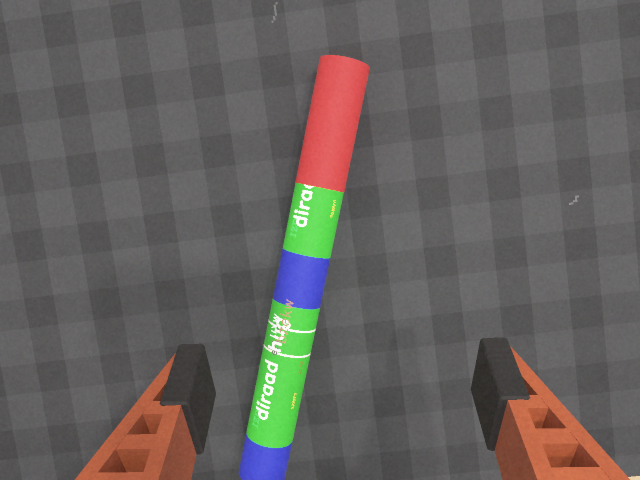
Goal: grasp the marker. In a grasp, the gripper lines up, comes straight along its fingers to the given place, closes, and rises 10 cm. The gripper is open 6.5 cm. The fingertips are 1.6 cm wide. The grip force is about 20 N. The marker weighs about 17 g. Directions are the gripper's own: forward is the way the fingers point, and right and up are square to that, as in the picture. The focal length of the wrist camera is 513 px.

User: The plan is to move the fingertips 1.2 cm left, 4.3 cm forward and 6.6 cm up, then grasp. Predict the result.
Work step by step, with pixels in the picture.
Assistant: Open fingertips: (149, 51) and (417, 40)
Their height above the table: 4.8 cm
Way in: clear.
Between the pads: nothing. They close 5.7 cm to the side of it.
Answer: The fingers miss it, and close on air.

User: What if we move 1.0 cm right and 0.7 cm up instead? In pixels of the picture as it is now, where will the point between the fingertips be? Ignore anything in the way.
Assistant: (383, 345)
